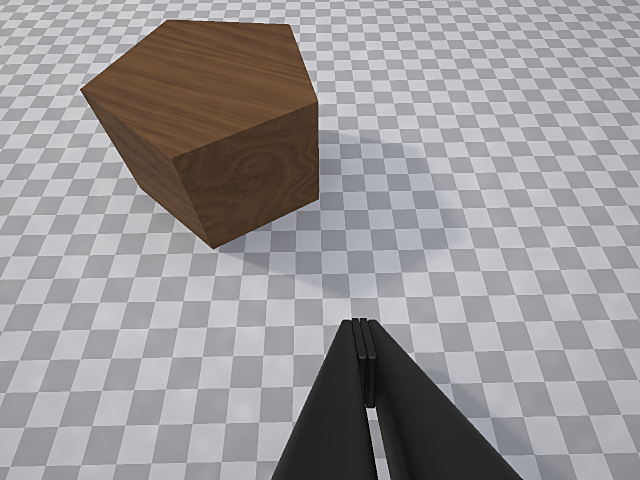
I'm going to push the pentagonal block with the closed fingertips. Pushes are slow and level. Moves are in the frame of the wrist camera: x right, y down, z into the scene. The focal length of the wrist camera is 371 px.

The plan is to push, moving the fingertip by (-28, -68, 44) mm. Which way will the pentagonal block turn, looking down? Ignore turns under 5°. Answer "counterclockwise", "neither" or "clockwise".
counterclockwise

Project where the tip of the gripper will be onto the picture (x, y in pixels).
(273, 132)

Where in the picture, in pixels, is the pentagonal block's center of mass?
(222, 129)
